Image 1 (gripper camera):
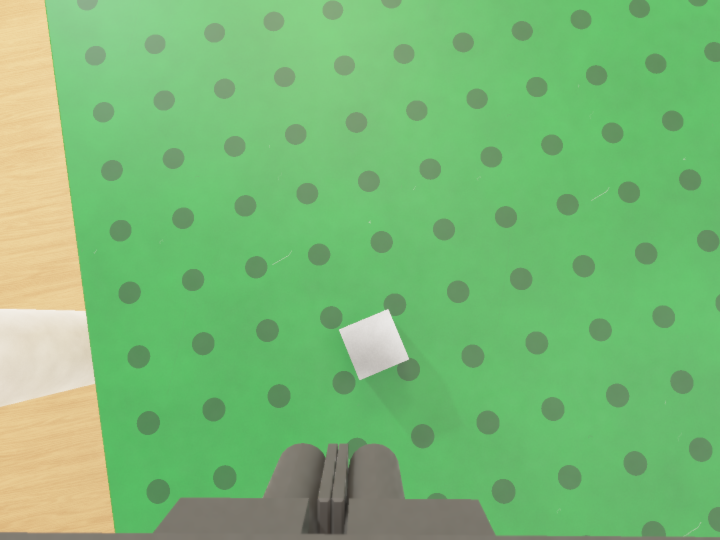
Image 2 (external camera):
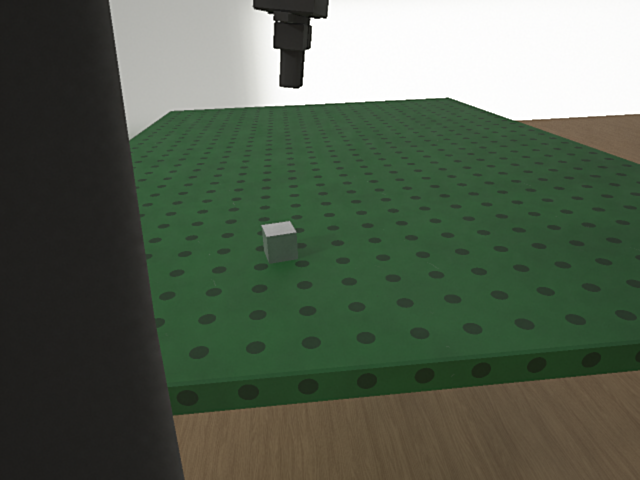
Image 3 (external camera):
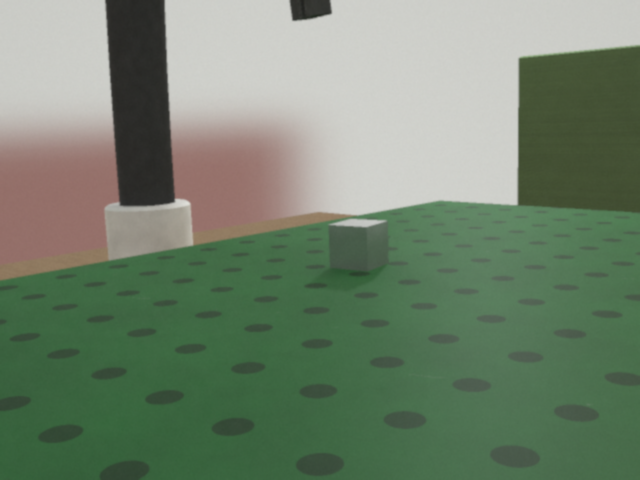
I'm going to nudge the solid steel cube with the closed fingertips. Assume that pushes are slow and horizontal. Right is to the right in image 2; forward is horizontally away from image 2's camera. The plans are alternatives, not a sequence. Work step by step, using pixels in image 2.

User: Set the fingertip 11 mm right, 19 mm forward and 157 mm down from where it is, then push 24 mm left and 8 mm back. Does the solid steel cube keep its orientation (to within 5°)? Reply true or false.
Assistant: Center of mass: (279, 242)
Path: (312, 242) to (288, 247)
Looking along the push, its line passes 7 mm left of the center of mass.
Pushing on the left turns it clockwise.
Answer: false

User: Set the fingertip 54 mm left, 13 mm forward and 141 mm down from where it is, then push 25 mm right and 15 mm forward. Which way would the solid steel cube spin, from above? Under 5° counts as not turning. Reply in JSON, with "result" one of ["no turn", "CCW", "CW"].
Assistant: Center of mass: (279, 242)
Path: (247, 233) to (273, 226)
Looking along the push, its line passes 16 mm left of the center of mass.
Pushing on the left turns it clockwise.
Answer: {"result": "CW"}

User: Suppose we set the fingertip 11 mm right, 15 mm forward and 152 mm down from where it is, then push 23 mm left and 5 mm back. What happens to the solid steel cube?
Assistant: Center of mass: (279, 242)
Path: (311, 240) to (289, 243)
Looking along the push, its line passes 7 mm left of the center of mass.
Pushing on the left turns it clockwise.
Answer: It slides, and turns clockwise by about 25° (seen from above).
